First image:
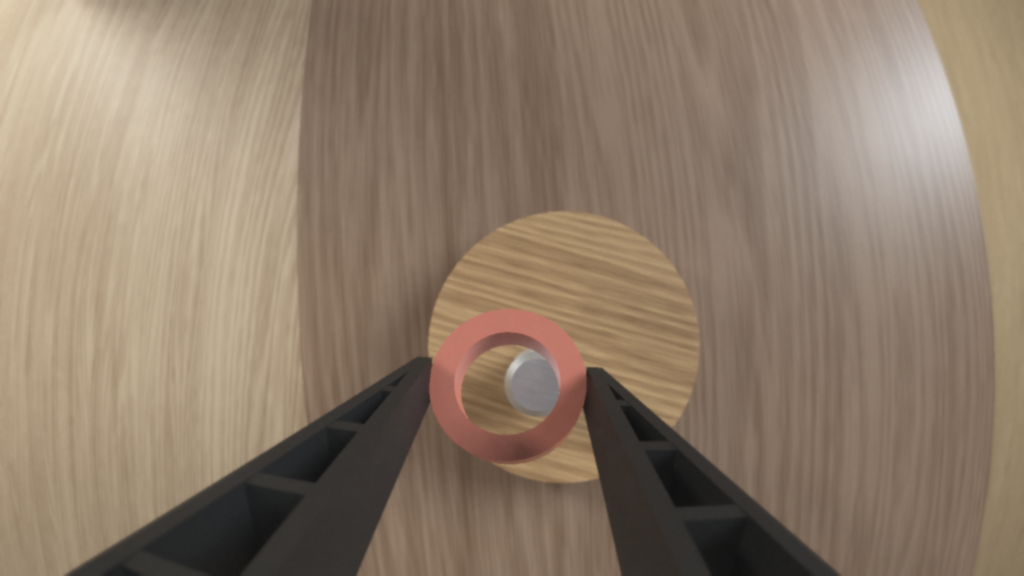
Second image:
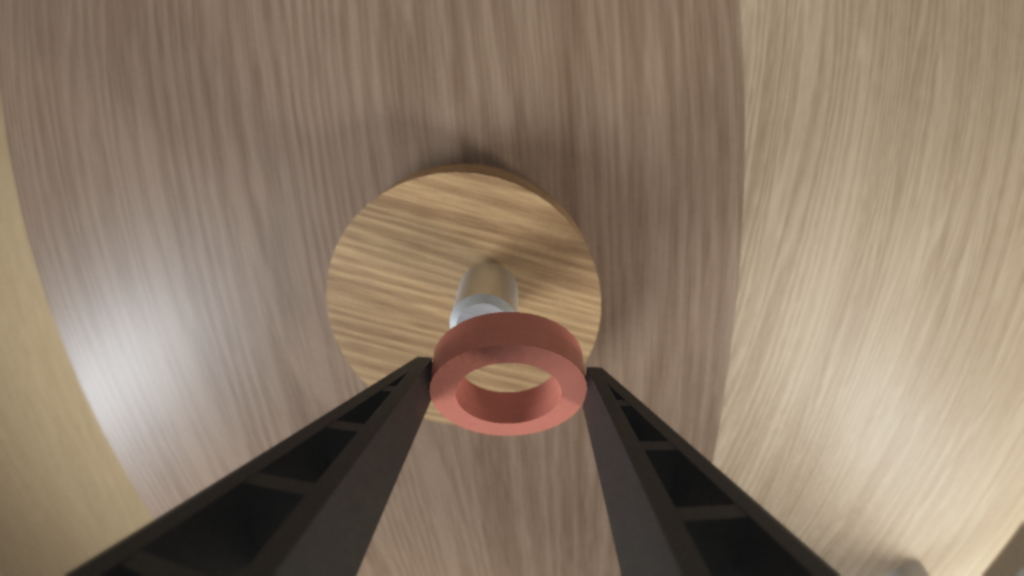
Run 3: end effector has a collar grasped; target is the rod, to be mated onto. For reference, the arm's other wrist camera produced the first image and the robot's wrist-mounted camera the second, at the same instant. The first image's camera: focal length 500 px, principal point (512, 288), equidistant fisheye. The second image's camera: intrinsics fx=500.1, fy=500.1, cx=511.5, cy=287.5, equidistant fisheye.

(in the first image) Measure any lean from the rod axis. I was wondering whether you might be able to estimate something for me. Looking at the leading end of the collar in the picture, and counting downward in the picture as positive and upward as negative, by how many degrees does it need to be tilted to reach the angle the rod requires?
-20°
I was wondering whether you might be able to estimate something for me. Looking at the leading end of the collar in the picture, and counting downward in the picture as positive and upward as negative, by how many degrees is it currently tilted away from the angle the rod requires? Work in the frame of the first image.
+20°
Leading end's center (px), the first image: (509, 391)
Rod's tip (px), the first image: (537, 385)
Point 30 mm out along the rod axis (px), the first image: (539, 400)
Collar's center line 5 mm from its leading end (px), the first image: (508, 386)
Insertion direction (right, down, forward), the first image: [0.04, 0.08, 1.00]
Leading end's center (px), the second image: (507, 363)
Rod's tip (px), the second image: (483, 328)
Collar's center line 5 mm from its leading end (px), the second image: (508, 379)
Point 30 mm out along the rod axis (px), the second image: (474, 390)
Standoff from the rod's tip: 17.8 mm
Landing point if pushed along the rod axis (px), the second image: (509, 329)
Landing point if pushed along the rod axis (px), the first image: (512, 383)
